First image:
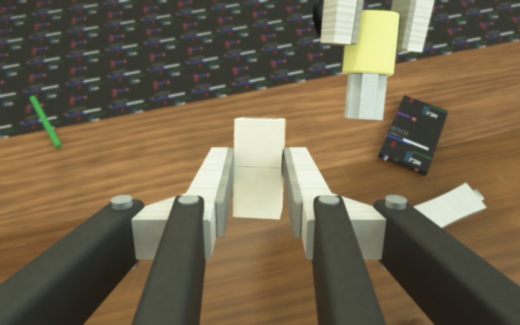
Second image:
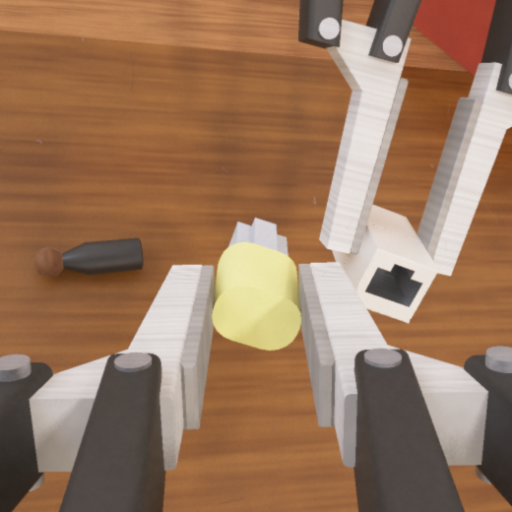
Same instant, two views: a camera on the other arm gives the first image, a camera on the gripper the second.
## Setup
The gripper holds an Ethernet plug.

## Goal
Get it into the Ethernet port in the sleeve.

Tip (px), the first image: (362, 119)
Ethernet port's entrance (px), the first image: (261, 118)
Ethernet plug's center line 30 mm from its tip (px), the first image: (371, 28)
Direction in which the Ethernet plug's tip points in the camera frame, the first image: [-0.06, 0.99, 0.12]
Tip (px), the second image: (257, 241)
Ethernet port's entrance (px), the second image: (393, 287)
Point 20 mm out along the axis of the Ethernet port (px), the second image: (414, 332)
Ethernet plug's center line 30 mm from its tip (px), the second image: (256, 306)
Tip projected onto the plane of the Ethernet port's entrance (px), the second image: (257, 240)
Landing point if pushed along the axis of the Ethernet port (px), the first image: (362, 121)
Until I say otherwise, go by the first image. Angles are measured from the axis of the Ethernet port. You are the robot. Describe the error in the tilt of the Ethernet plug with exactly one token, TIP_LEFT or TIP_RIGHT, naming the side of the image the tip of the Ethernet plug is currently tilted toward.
TIP_LEFT
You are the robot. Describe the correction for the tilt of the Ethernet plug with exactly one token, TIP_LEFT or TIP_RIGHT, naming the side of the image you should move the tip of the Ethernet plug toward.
TIP_RIGHT
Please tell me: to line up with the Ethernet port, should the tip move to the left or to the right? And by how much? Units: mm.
Left, 35.0 mm
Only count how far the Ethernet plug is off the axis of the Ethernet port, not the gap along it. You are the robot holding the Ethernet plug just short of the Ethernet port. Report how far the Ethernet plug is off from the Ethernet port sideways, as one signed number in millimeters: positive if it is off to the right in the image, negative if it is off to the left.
+35.0 mm
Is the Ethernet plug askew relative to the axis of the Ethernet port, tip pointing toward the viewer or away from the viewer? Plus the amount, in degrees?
Toward, 1°
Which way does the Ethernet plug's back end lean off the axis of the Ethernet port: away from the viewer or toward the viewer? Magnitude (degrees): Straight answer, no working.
Away, 1°
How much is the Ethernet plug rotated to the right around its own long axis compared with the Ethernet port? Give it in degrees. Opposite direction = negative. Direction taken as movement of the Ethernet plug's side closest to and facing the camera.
3
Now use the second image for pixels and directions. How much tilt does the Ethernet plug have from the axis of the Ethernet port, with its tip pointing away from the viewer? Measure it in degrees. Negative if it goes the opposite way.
1
